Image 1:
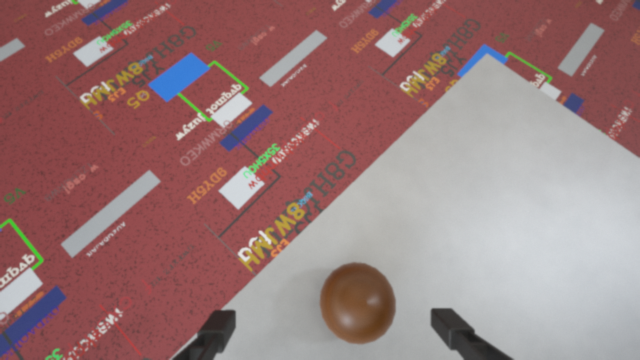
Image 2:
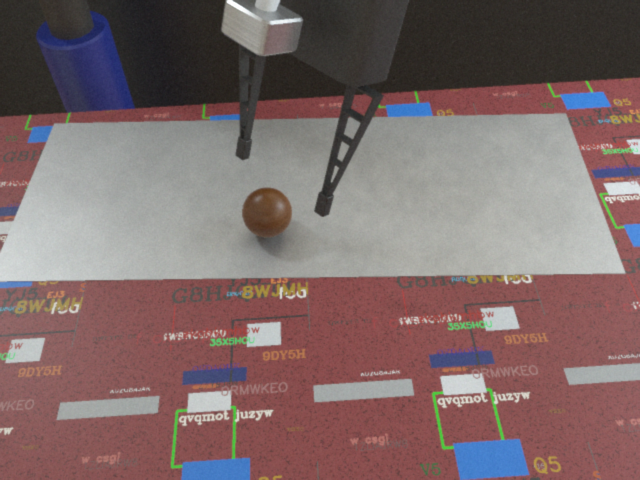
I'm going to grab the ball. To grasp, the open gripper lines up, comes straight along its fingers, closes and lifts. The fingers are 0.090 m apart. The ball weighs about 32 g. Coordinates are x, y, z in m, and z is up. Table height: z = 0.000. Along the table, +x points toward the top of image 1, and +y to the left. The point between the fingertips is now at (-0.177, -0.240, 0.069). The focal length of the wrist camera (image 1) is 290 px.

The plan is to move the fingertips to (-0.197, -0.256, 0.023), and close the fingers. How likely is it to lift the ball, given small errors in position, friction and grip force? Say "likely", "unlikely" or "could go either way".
unlikely

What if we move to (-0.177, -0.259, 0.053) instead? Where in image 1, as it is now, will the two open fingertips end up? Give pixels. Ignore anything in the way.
(281, 315) and (455, 314)

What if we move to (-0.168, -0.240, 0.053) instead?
(245, 297) and (417, 296)

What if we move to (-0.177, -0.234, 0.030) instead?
(242, 312) and (394, 310)

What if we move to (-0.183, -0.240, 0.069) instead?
(235, 335) and (431, 332)
